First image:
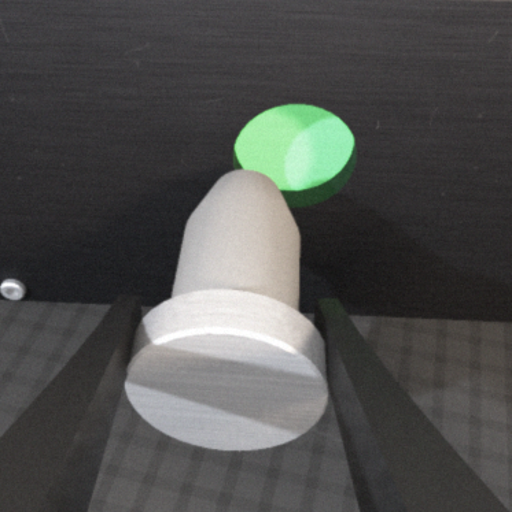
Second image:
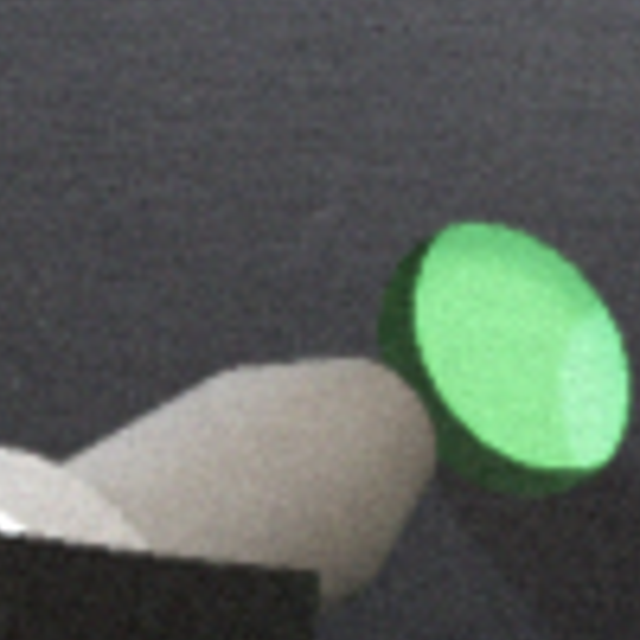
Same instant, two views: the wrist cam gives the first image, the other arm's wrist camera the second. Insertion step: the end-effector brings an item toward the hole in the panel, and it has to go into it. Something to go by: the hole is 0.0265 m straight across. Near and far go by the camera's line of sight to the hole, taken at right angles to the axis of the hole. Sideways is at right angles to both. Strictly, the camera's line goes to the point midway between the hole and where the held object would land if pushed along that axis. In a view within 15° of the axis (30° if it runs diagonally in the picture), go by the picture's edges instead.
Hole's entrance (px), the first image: [294, 159]
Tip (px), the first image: [246, 197]
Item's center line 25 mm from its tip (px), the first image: [237, 279]
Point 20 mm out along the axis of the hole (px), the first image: [296, 218]
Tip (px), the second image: [369, 433]
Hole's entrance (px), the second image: [499, 362]
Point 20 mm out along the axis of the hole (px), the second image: [379, 446]
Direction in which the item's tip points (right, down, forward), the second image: [0.41, -0.35, 0.84]
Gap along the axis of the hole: 0.78 cm
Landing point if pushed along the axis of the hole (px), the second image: [415, 402]
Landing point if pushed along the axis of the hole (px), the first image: [247, 175]
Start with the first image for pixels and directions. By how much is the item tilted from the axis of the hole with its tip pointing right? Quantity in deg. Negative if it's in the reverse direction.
+2.1
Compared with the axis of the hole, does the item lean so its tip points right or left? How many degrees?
2.1° right
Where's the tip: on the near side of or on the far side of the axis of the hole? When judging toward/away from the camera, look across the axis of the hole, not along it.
Far side
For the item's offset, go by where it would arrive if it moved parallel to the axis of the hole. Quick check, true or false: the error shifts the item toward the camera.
False
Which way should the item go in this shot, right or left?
It should go right.
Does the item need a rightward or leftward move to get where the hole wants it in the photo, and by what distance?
Rightward, 10.2 mm
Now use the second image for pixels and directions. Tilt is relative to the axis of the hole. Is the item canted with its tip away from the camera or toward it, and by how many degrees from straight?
Tip toward the camera, 1.7°
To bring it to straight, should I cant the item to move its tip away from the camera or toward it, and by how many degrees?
Tip away from the camera, 1.7°
